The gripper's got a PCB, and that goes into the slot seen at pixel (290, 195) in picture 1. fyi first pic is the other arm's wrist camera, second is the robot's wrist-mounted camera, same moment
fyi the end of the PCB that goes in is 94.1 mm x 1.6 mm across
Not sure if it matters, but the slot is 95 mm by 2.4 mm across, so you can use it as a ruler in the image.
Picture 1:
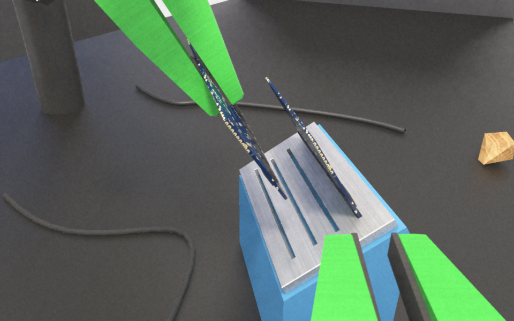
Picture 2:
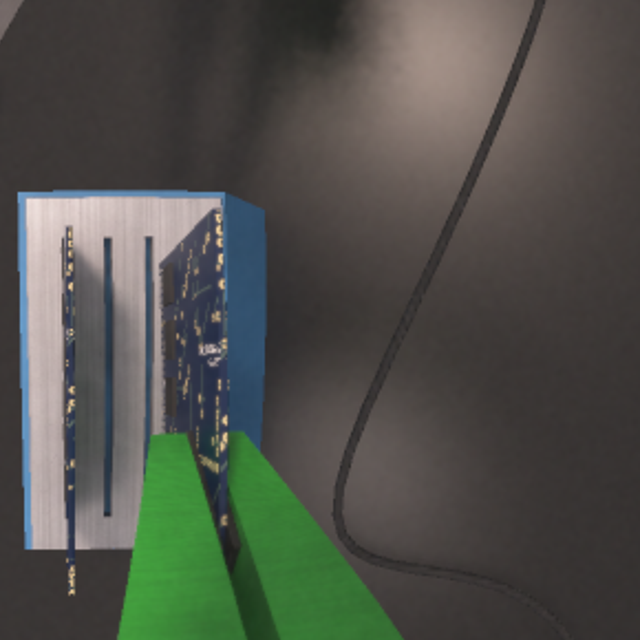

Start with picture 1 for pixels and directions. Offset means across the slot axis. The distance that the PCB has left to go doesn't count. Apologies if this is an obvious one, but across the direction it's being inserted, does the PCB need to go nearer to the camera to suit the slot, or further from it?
nearer
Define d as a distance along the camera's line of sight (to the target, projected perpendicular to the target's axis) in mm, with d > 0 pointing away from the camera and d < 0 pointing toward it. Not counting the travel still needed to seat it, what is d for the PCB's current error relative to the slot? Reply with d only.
8.1
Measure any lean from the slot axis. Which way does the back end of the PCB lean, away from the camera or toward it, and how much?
Toward the camera, 9.2 degrees.
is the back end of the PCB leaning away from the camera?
no
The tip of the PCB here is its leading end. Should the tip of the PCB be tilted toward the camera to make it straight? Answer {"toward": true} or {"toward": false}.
{"toward": true}
